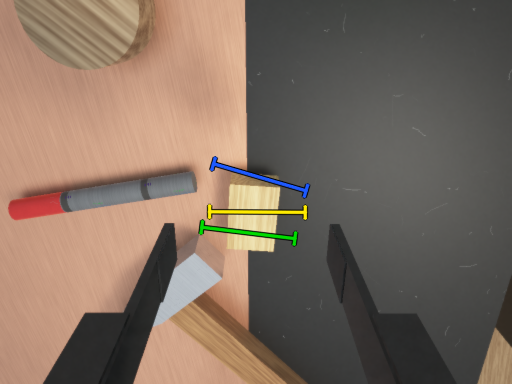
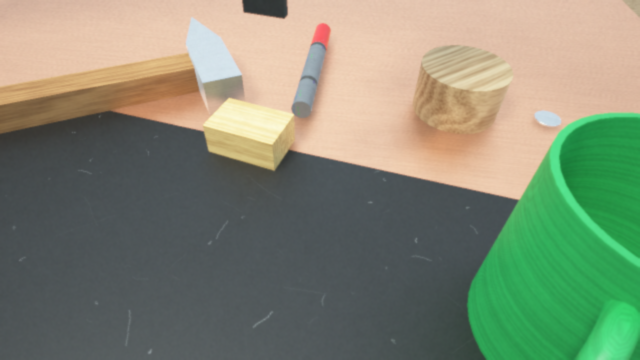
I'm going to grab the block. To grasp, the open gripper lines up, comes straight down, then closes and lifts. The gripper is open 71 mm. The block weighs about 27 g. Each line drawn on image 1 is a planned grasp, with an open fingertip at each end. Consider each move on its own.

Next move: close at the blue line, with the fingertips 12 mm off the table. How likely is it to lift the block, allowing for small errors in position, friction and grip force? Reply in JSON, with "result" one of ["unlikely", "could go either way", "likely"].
{"result": "likely"}

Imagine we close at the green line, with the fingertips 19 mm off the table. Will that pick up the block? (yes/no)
yes

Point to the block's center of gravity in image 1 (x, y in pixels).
[252, 212]
